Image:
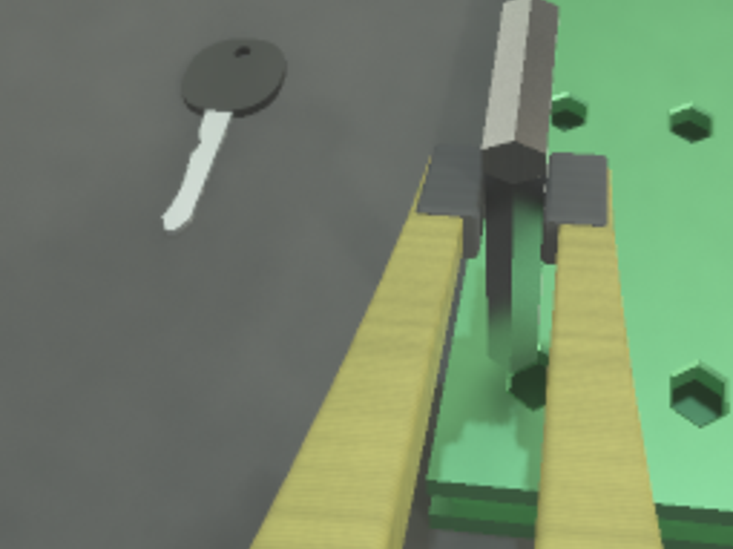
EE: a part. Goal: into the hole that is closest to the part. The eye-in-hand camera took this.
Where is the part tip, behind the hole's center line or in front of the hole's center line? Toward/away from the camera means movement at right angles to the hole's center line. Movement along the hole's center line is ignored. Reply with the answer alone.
behind

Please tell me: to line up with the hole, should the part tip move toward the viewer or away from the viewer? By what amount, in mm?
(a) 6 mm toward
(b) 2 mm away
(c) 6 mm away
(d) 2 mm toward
d

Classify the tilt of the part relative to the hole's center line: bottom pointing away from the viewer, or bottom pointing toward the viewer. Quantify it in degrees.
away, 4°
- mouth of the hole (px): [536, 376]
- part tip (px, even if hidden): [513, 345]
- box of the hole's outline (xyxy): [509, 349, 563, 405]
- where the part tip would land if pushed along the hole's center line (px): [513, 366]
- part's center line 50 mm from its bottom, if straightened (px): [519, 147]
